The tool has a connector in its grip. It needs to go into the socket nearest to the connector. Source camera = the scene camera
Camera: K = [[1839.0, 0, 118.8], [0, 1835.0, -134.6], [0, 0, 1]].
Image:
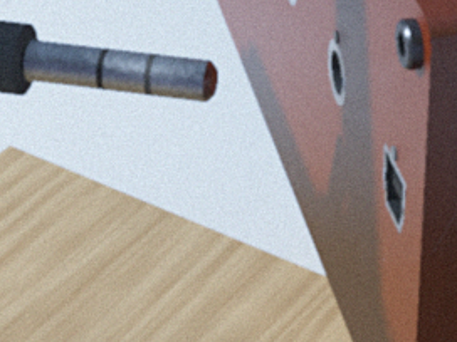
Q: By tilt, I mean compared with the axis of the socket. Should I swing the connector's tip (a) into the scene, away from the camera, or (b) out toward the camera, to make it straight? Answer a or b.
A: a
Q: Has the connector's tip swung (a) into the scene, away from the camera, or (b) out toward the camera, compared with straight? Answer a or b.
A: b
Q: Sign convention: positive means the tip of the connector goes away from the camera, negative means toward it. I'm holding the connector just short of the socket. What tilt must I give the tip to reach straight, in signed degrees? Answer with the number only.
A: 24.1
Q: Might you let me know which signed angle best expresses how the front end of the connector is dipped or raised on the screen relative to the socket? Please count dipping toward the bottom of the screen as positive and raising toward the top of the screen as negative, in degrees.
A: +12.6°
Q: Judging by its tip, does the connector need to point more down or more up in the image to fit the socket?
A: up
